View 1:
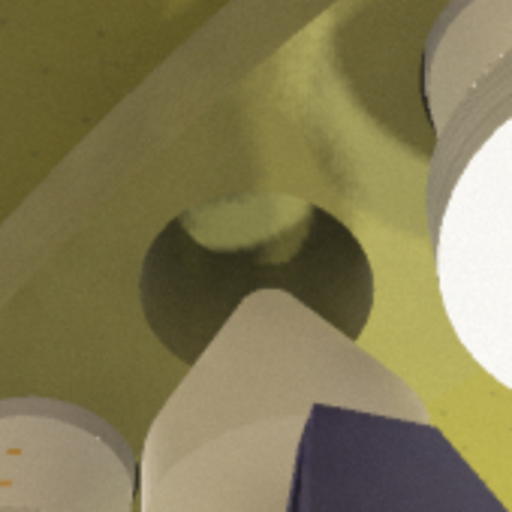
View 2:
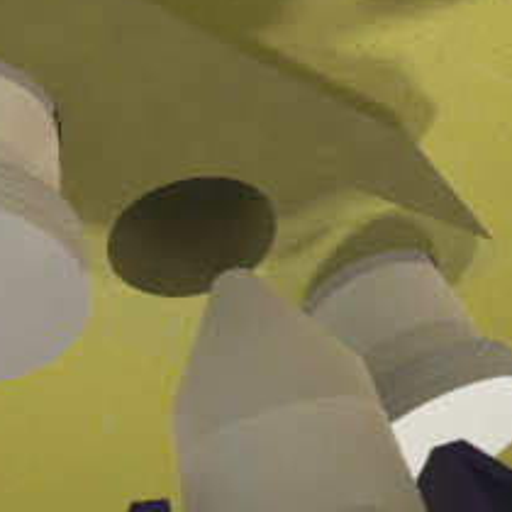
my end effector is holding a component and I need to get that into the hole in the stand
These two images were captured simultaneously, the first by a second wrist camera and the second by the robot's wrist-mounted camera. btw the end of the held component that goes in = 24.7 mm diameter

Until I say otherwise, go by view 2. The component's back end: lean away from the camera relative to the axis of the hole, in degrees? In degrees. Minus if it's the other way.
6

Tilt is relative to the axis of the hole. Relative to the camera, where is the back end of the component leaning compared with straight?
Away from the camera

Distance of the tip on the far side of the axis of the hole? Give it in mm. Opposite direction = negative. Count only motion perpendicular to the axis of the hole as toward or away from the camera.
1.9

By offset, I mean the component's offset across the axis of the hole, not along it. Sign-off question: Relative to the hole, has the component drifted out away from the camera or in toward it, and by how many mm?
Out away from the camera, 1.9 mm
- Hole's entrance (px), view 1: (256, 293)
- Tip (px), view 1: (268, 313)
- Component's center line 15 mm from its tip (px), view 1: (282, 408)
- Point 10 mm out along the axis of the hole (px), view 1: (252, 345)
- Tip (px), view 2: (233, 282)
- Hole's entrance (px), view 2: (193, 240)
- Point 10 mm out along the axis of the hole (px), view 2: (204, 282)
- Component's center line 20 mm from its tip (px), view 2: (264, 387)
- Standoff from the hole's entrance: 9.9 mm
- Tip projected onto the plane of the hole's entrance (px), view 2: (220, 241)
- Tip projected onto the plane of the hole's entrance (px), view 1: (271, 263)

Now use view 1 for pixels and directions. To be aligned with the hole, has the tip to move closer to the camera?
No

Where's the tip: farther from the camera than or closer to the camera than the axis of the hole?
Closer
